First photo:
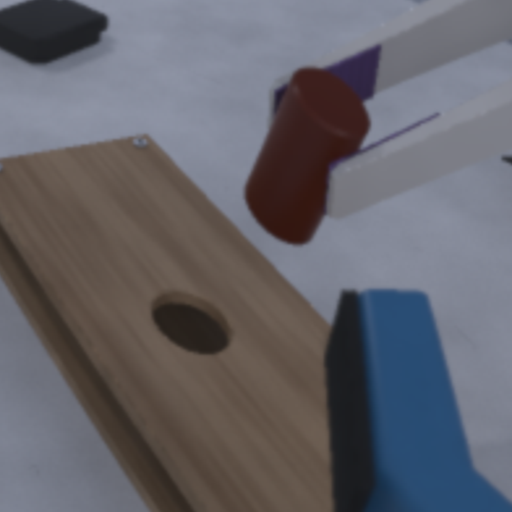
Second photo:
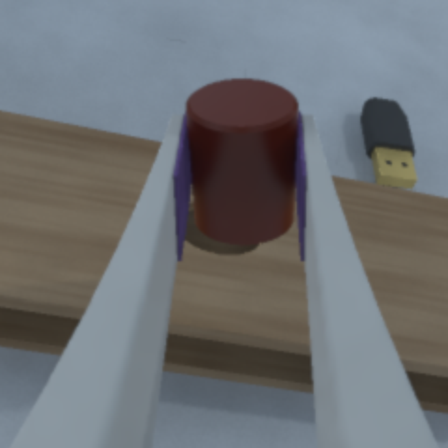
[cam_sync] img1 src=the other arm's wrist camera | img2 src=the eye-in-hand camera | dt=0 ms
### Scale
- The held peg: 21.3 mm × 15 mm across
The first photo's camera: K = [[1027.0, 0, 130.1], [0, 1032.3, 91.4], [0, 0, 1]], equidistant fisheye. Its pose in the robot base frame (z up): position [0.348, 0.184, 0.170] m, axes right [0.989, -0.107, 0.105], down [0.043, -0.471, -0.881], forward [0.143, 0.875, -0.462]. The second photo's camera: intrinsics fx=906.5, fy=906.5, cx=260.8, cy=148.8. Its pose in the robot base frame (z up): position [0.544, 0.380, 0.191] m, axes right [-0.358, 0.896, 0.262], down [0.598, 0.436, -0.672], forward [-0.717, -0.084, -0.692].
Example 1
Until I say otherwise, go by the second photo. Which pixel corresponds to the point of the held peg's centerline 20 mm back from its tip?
[243, 155]
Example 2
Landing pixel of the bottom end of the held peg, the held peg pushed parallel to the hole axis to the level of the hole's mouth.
[216, 288]
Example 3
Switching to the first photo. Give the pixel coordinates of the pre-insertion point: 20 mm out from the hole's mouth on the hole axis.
[204, 250]
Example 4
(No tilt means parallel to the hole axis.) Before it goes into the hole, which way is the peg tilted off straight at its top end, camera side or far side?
Camera side
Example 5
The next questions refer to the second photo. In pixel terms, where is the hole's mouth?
[219, 226]
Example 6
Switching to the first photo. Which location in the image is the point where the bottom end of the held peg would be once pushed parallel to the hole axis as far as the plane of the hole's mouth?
[258, 300]
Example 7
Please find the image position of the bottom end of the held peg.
[278, 211]
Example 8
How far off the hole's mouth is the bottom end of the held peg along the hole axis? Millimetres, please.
26 mm
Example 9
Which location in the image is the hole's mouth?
[191, 320]
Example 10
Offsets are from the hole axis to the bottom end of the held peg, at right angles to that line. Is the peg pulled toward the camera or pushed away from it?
pushed
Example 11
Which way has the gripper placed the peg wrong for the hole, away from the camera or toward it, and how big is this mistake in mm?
Away from the camera, 12 mm.
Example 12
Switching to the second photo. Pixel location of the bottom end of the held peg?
[244, 220]
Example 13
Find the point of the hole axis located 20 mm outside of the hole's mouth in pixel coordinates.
[238, 173]
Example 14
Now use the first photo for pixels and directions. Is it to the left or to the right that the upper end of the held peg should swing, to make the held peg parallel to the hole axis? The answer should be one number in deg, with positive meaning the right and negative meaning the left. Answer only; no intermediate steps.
-10
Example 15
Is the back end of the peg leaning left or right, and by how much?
Right, 10°
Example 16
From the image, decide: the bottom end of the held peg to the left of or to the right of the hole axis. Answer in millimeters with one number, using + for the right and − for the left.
14
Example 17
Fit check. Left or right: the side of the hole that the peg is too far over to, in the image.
Right
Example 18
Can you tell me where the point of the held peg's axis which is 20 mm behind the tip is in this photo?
[308, 148]
